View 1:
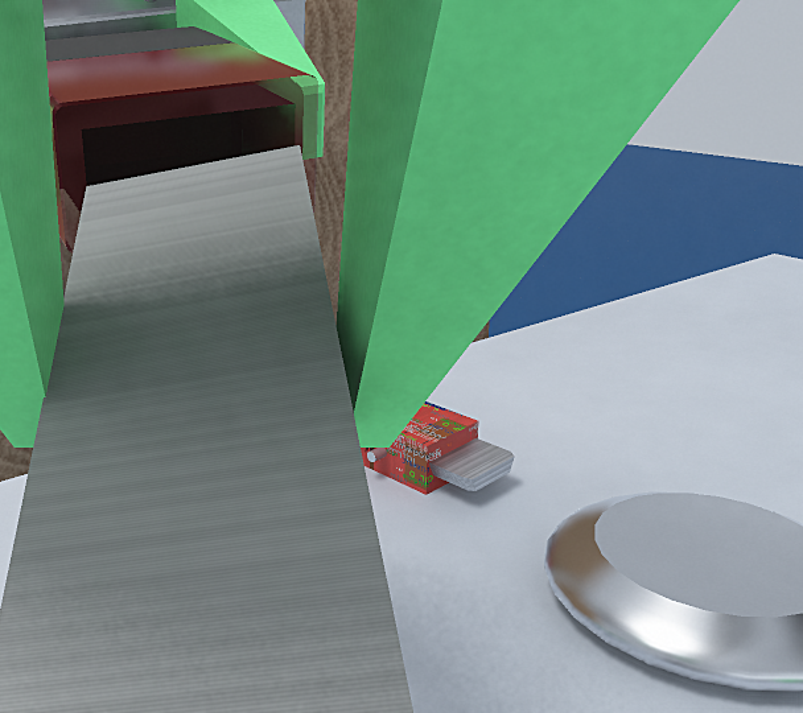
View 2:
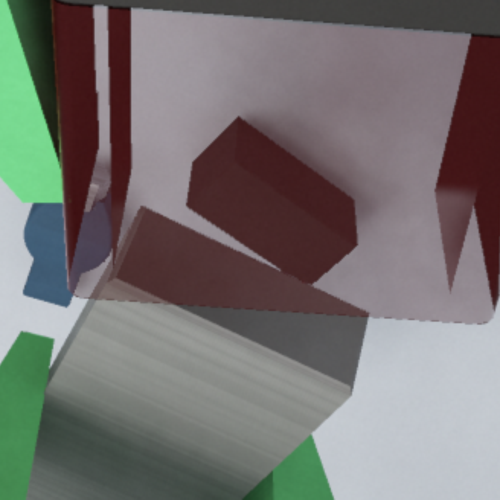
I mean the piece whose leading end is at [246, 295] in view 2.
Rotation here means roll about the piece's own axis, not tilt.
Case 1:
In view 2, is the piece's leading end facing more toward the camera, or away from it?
Toward
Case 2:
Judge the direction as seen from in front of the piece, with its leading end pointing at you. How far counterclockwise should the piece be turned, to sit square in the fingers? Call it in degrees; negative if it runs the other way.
11
